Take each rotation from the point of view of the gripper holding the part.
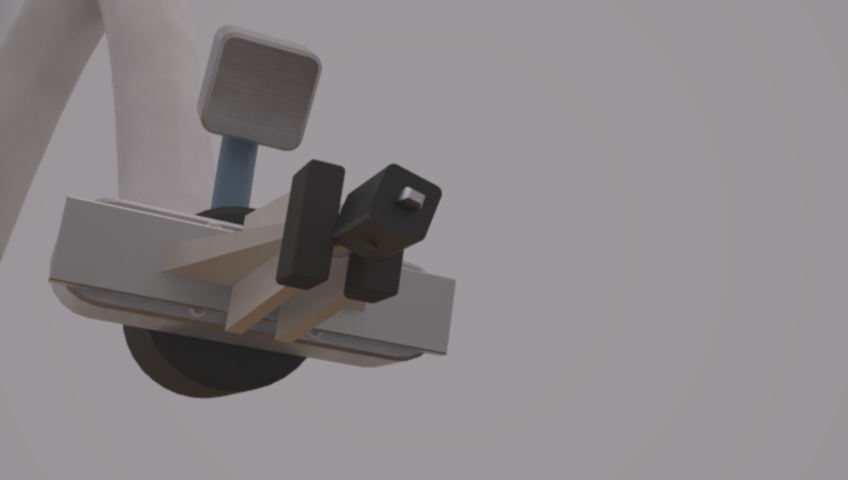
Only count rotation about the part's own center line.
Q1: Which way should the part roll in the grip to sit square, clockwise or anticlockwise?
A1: Clockwise
